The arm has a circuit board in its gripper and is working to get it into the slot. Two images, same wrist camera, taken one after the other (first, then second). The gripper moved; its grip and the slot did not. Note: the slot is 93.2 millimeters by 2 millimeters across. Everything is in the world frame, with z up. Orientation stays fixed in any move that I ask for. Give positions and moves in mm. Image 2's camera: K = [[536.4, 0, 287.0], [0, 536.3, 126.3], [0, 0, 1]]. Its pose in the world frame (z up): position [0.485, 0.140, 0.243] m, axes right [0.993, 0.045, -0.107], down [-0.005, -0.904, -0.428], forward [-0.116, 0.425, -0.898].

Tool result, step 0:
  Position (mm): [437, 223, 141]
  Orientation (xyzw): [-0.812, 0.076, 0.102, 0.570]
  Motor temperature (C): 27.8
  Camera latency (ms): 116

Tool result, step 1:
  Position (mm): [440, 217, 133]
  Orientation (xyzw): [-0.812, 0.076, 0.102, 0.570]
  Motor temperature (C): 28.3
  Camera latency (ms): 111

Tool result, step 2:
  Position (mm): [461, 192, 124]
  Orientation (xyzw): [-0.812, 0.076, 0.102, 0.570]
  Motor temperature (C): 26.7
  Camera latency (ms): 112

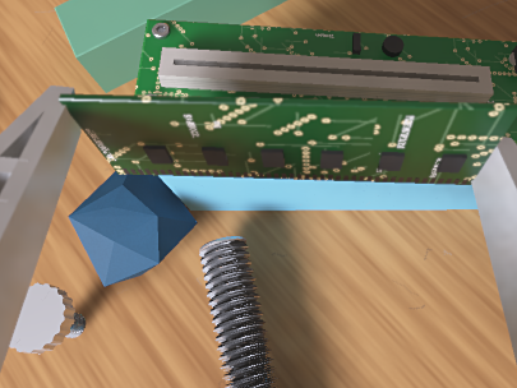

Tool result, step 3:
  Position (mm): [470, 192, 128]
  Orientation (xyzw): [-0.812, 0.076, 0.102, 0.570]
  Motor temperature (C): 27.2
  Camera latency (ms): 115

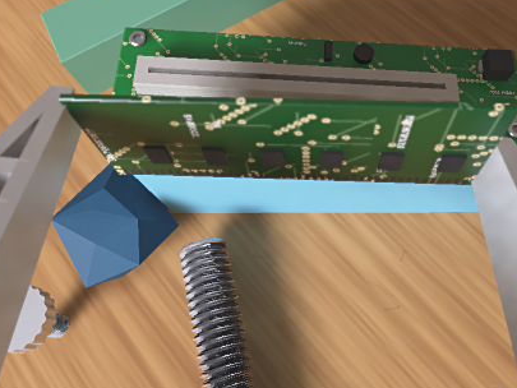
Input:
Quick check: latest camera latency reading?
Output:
115 ms
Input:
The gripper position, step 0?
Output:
[437, 223, 141]
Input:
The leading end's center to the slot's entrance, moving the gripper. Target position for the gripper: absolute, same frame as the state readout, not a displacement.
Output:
[470, 229, 117]
